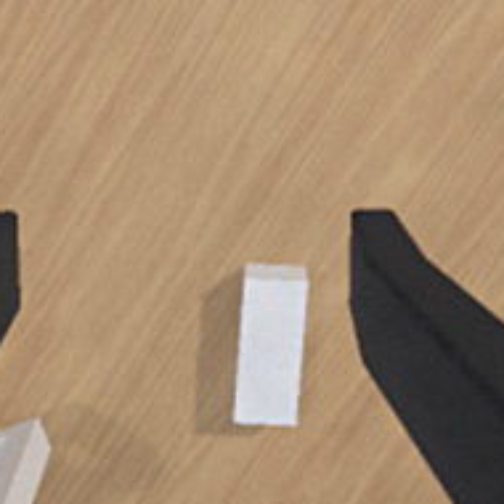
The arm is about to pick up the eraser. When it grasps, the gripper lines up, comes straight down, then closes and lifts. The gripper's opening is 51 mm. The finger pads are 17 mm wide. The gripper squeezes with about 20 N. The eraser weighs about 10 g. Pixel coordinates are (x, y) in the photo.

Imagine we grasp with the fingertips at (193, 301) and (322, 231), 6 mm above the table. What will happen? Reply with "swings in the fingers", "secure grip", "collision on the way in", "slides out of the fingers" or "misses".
slides out of the fingers
